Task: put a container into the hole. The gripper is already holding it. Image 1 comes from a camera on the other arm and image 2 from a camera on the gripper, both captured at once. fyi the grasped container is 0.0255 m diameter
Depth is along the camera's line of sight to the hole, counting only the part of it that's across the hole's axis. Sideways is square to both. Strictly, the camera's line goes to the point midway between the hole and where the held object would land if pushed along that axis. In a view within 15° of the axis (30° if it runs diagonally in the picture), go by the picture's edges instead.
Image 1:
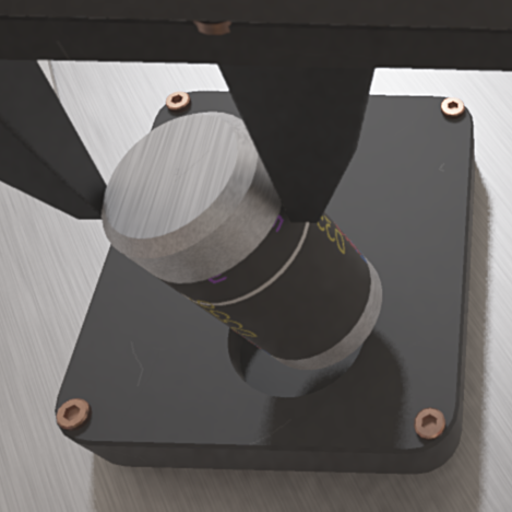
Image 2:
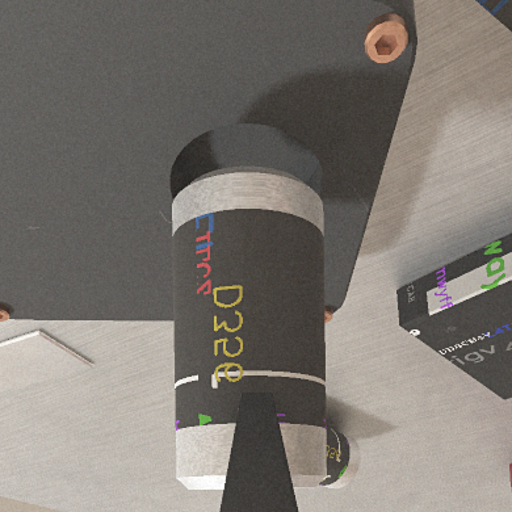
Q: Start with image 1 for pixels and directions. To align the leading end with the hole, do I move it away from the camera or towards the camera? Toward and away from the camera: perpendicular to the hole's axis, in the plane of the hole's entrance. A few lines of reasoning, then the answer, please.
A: Image 1: leading end at [326, 311], hole at [297, 330]
Image 2: leading end at [247, 200], hole at [247, 189]
Let g be the gap along the axis, d the offset away from image 1's camera, and s the offset to the right in image 1
s ≈ 6.8 mm
In image 1 it looks 0.4 mm out along the axis: 0.46 g + 0.89 d - 0.04 s = 0.4
In image 2 it looks 1.6 mm out along the axis: 0.74 g + 0.35 d - 0.58 s = 1.6
Solving: g = 9.4 mm, d = -4.1 mm
So: Away

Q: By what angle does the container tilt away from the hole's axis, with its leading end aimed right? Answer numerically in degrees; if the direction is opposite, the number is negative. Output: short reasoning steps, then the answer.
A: Leading end at [326, 311]
30 mm back along its center line: [243, 237]
If it were straight, that would be at [291, 233]
The difference has a component of 45.2 px left
At about 6.34 px/mm, that's 45.2 / 6.34 = 7.1 mm
Its rear end leans asin(7.1 / 30) = 14° that way, so its leading end points right
So: 14
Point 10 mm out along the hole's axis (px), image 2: [247, 235]
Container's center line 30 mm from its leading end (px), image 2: [250, 377]
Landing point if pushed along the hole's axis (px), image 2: [247, 154]
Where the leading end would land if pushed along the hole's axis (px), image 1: [335, 330]

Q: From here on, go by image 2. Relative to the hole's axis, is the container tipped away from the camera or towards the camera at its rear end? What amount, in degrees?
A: Away, 16°
